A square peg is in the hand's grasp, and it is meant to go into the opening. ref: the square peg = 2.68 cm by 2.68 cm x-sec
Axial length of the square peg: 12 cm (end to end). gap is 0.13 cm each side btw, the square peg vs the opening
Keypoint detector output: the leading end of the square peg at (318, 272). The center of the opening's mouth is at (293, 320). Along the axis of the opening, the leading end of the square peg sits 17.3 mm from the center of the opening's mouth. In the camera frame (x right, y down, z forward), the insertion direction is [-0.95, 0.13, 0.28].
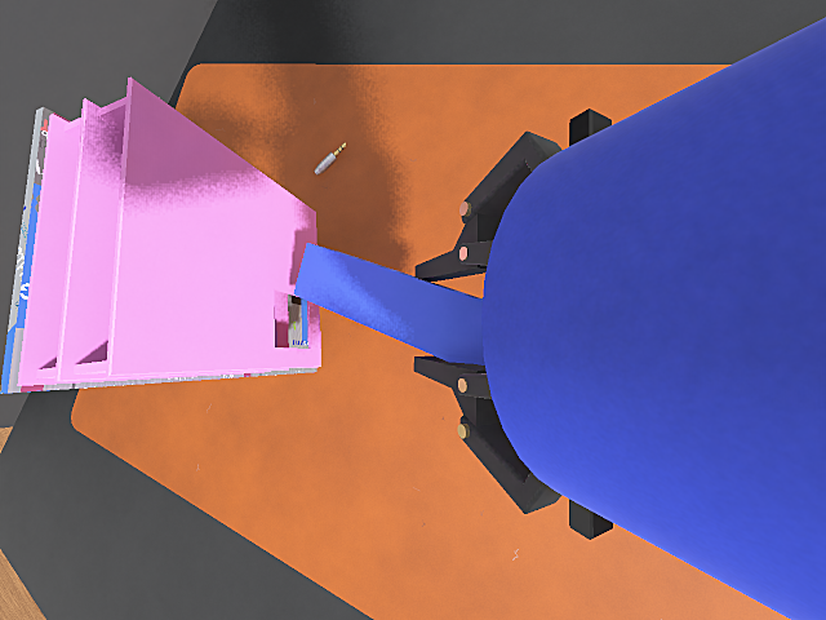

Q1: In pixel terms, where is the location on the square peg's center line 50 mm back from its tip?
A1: (396, 301)
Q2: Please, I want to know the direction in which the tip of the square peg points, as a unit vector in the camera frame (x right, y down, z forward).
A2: [-0.85, -0.32, 0.42]
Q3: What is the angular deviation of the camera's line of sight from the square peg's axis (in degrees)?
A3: 47.9°
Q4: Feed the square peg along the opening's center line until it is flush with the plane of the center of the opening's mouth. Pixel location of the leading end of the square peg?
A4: (291, 277)
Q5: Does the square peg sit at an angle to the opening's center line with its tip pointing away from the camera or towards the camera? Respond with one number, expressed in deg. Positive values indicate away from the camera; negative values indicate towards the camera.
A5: 14.0
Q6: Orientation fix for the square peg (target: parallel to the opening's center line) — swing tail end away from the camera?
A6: Yes
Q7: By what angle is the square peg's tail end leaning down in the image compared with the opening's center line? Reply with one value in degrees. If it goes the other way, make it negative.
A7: 24.7
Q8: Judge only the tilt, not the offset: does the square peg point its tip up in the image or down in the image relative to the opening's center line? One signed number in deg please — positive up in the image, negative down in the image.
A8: 24.7
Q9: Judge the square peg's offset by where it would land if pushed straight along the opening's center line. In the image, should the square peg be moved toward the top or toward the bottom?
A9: Bottom
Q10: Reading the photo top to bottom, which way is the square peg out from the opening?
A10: Toward the top
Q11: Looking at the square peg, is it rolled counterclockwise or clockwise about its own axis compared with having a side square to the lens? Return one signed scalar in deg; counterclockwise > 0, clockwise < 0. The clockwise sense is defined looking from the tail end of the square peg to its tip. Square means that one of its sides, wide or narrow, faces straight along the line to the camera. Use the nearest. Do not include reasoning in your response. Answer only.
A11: 7.3
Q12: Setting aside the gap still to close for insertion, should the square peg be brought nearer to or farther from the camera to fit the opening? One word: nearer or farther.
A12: nearer
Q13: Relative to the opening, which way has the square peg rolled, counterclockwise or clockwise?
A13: Counterclockwise
